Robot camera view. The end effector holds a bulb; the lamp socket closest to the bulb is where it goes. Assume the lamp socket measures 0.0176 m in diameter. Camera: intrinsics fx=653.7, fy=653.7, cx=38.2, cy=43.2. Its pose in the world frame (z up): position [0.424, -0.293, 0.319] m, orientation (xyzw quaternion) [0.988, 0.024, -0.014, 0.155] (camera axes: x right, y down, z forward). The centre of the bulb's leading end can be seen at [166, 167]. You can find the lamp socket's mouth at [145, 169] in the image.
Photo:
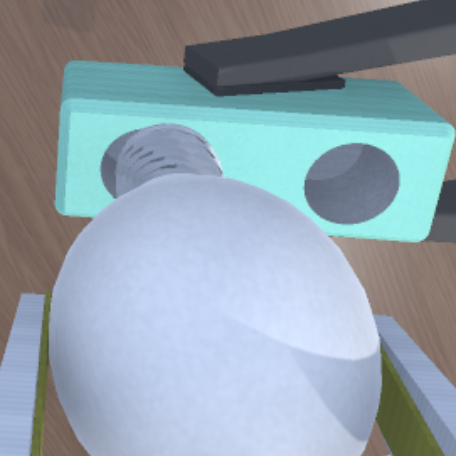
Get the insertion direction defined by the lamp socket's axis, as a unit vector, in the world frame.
[0.04, 0.01, -1.00]

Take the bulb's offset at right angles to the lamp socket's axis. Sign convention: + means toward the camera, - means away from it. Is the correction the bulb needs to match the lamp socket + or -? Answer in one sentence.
The correction is -.

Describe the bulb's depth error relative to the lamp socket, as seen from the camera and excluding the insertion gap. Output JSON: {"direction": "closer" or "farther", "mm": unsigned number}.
{"direction": "closer", "mm": 9.1}

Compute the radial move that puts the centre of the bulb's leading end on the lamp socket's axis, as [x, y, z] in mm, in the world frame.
[-1.0, -9.7, -0.1]

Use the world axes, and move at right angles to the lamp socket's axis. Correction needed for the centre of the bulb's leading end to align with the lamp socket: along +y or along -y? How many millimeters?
-y, 9.7 mm
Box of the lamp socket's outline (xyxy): [100, 128, 191, 209]
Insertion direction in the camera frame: [0.07, -0.31, 0.95]
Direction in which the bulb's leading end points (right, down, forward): [0.07, -0.31, 0.95]
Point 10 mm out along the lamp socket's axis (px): [150, 197]
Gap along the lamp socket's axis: 16.5 mm
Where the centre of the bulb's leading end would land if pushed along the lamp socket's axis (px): [156, 124]
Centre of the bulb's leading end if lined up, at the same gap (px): [154, 218]
